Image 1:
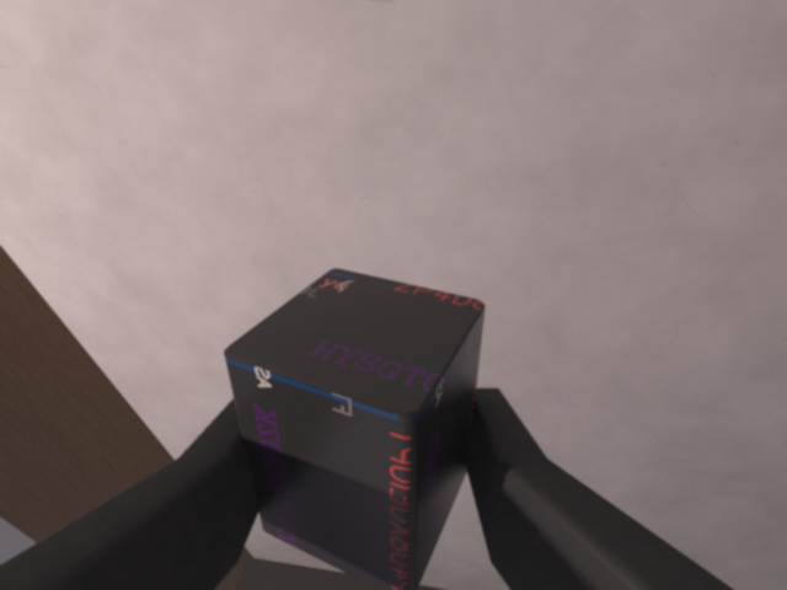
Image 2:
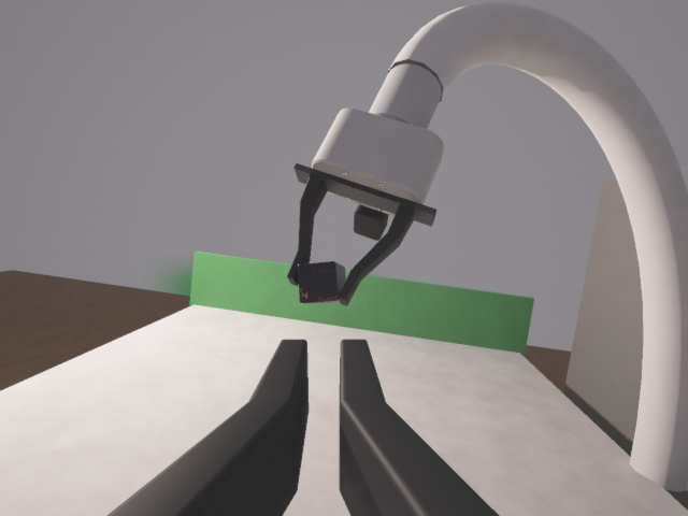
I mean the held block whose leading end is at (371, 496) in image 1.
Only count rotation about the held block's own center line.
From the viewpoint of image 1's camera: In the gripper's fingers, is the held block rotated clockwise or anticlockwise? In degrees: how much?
25.7° clockwise
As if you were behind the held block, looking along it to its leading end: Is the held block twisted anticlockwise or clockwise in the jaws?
clockwise
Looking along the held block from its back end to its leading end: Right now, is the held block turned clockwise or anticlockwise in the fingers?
clockwise
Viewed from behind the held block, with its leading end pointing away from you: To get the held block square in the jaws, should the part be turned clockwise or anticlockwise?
anticlockwise
